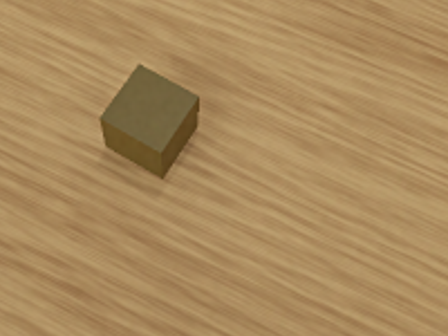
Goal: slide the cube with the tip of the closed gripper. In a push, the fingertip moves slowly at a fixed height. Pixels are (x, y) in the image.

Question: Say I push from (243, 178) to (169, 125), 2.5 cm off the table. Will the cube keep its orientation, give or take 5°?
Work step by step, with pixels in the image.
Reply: In the image, it goes mostly left.
The center of mass is at (151, 122). Projected to the push's height, it's at (150, 112).
The push's line passes through the center of mass.
Pushing left, through the center of mass, slides it with almost no turn.
Answer: Yes.
